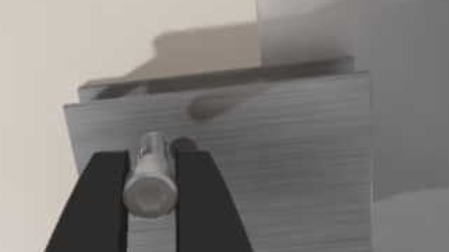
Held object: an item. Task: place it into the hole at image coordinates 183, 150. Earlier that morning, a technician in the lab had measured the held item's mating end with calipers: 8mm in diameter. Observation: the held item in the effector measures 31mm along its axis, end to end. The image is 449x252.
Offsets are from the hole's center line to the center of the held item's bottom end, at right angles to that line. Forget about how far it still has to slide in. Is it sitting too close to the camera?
Yes
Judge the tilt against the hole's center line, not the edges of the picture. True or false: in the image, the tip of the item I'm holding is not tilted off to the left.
False
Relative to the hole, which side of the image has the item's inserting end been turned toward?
Left
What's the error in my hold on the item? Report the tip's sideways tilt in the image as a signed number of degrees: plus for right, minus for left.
-4°
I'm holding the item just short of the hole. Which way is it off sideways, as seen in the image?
Left.
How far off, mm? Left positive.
8.5 mm
